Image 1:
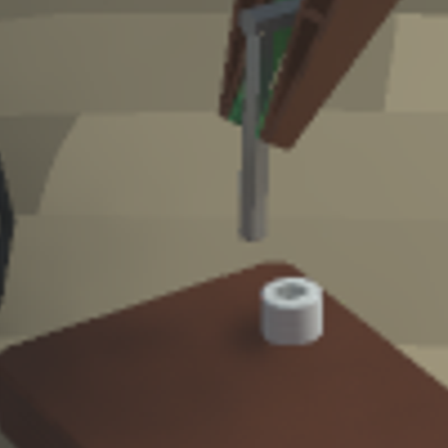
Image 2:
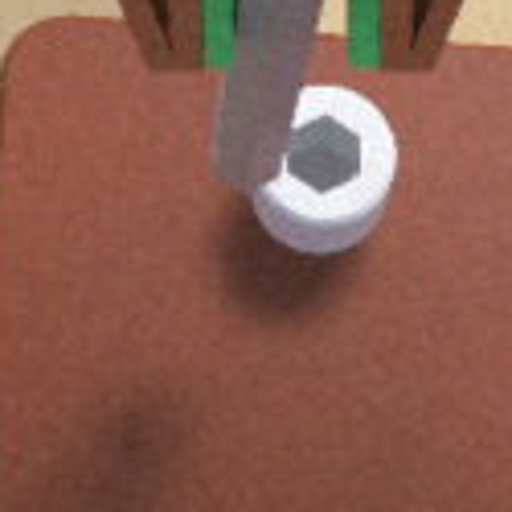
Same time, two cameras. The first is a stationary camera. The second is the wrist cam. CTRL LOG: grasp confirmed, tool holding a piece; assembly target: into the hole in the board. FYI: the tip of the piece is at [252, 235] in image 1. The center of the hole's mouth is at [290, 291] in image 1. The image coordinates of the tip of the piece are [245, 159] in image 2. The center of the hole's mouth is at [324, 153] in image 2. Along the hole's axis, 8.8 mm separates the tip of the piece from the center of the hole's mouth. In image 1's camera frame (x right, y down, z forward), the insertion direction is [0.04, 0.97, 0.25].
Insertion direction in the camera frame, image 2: [-0.04, 0.12, 0.99]
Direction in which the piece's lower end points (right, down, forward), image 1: [-0.05, 0.96, 0.26]
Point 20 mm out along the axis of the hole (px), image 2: [341, 41]
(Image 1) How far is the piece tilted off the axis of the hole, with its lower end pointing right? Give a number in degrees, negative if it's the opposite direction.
-5
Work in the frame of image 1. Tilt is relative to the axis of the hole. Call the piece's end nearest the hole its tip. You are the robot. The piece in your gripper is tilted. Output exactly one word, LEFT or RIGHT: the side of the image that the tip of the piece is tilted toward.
LEFT
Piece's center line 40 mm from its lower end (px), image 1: [261, 8]
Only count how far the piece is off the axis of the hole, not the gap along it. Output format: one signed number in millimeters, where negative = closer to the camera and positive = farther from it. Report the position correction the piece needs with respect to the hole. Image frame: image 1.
-2.9
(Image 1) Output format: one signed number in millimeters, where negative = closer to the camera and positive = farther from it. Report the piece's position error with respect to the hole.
2.9
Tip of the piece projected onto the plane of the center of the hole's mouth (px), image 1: [254, 285]
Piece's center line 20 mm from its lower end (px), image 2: [274, 17]
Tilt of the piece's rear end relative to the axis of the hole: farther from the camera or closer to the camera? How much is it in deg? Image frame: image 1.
Closer, 1°
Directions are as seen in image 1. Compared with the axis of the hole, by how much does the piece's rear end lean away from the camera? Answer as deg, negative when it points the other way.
-1
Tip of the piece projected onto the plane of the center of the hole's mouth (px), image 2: [243, 202]
